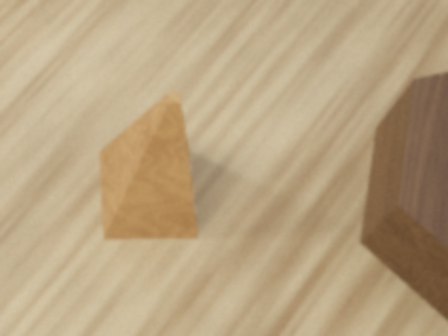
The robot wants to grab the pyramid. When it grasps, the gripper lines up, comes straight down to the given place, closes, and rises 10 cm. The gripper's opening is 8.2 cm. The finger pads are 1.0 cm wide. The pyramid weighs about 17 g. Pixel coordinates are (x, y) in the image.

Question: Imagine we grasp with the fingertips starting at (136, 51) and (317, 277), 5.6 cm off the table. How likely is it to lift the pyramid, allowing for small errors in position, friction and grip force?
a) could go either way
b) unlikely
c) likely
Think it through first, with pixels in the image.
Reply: Way in: clear.
The fingers overlap it by 1.8 cm from their tips.
They only catch its edge, so the first finger pushes it aside.
Answer: b
